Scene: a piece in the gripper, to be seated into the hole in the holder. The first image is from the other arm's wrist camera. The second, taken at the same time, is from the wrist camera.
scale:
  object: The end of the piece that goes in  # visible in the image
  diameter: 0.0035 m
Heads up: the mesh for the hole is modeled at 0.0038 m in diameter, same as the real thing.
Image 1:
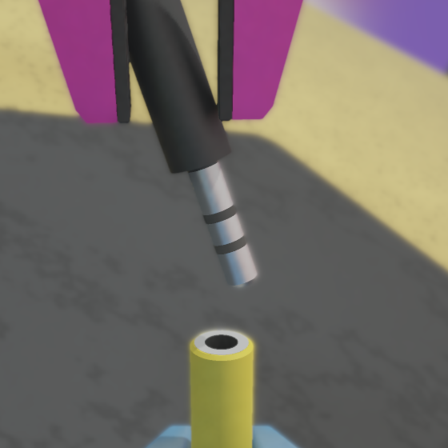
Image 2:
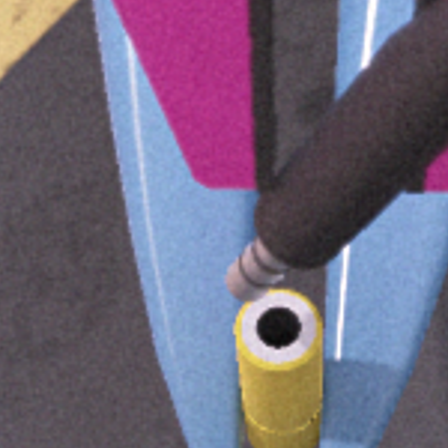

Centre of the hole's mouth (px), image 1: (221, 342)
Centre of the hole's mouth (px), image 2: (278, 327)
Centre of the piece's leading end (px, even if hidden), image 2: (245, 283)
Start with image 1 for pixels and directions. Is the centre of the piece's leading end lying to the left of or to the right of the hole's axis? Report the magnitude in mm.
Right, 2.4 mm
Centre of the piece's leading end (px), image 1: (243, 283)
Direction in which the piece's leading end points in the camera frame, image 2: [-0.29, 0.39, 0.87]
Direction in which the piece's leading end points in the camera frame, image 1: [0.33, 0.90, 0.27]
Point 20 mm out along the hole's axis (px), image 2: (272, 215)
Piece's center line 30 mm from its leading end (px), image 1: (147, 9)
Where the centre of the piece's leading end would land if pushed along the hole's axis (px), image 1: (243, 344)
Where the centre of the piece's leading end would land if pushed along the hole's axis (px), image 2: (249, 321)
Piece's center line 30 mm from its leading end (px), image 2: (381, 134)
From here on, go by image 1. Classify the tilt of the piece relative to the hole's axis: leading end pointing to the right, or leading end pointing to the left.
Right
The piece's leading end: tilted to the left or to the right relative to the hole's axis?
Right
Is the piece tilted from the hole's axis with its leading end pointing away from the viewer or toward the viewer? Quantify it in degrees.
Toward, 5°
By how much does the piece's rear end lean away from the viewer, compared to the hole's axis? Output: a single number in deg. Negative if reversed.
5
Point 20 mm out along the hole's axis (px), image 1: (221, 169)
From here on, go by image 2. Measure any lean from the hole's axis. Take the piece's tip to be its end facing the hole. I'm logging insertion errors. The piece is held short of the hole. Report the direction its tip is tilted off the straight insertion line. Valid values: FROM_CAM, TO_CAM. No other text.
FROM_CAM
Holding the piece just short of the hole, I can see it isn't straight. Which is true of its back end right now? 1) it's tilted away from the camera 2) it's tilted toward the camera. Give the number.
2
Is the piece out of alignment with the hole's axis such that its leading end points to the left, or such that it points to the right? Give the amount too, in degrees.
Left, 18°
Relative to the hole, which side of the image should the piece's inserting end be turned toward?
Right
